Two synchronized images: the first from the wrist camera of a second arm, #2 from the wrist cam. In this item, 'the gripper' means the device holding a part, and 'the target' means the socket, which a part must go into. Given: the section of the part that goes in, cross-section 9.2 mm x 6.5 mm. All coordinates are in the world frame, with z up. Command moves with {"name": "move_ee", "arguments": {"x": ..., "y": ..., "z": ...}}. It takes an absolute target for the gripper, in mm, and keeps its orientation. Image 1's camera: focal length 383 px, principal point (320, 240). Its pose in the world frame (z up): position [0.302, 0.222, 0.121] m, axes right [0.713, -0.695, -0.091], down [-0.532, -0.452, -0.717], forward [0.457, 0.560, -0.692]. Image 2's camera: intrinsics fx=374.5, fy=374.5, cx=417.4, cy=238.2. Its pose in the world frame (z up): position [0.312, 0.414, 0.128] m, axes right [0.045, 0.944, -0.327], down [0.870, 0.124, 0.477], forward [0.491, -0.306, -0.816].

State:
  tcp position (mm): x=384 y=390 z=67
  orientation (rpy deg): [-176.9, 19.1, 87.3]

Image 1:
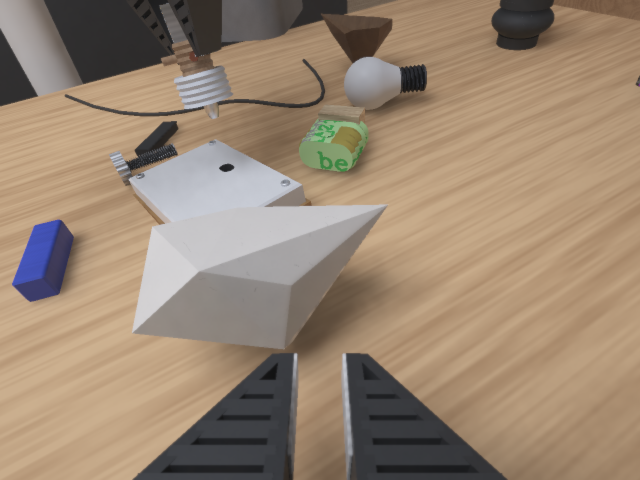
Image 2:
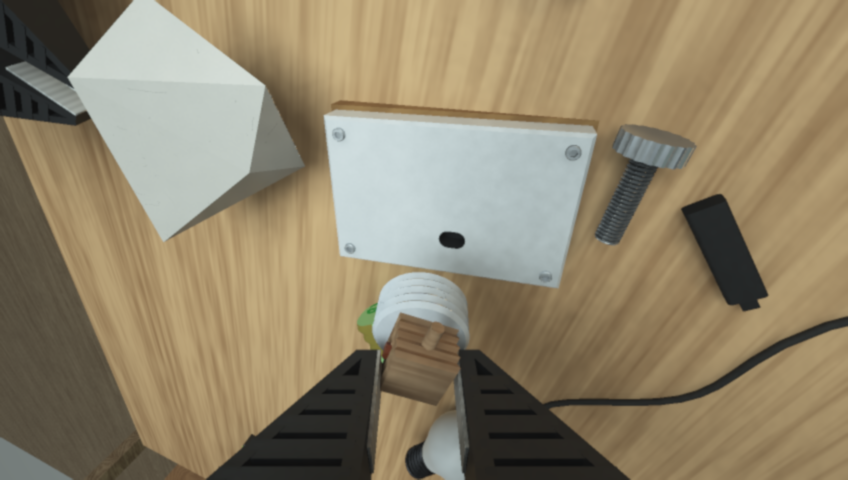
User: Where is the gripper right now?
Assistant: x=384 y=390 z=67
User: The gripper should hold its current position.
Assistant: {"name": "move_ee", "arguments": {"x": 384, "y": 390, "z": 67}}
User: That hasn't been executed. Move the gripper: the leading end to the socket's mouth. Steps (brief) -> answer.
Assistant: Now at x=384 y=390 z=67
Move by x=-1 y=1 z=-28
x: 384 - 1 = 383
y: 390 + 1 = 391
z: 67 - 28 = 39
So: {"name": "move_ee", "arguments": {"x": 383, "y": 391, "z": 39}}
